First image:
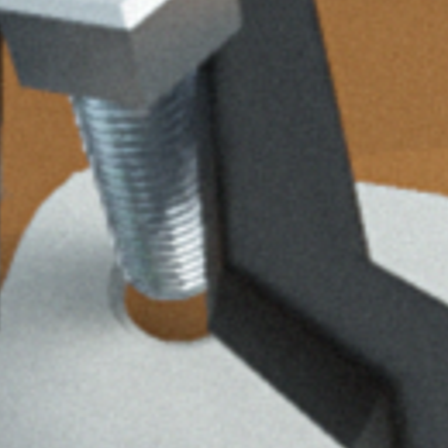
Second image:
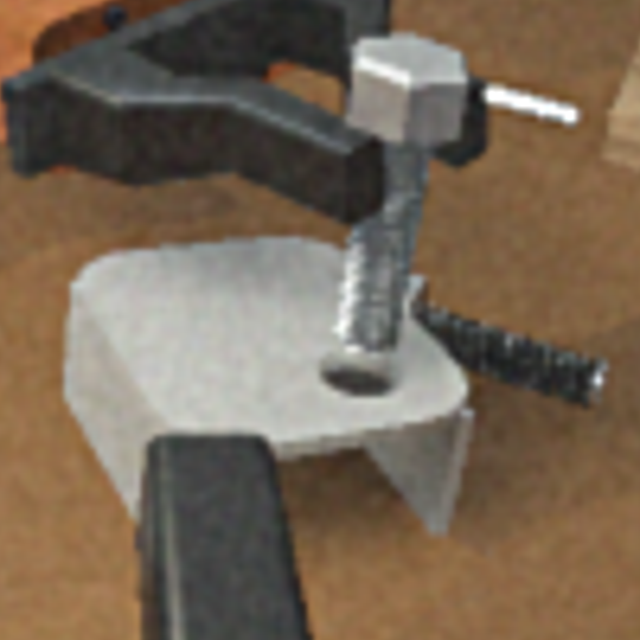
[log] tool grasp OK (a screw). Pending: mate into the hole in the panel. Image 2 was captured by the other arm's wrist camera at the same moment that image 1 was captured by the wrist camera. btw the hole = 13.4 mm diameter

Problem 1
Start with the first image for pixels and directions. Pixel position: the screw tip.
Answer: x=173, y=254
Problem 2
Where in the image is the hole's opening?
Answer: x=180, y=284
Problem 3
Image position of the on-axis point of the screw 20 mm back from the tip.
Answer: x=150, y=155
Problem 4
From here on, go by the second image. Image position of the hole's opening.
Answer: x=360, y=372
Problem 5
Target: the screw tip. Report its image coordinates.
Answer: x=366, y=340
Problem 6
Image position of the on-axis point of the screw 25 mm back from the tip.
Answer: x=387, y=215
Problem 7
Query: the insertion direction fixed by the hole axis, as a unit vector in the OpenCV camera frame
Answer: [-0.04, 0.86, 0.51]
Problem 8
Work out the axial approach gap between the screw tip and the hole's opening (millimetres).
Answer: 7.0
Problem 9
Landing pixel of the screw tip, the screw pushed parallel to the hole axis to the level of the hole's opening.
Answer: x=360, y=372
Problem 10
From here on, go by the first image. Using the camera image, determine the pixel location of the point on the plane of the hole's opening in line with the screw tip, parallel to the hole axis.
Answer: x=180, y=284
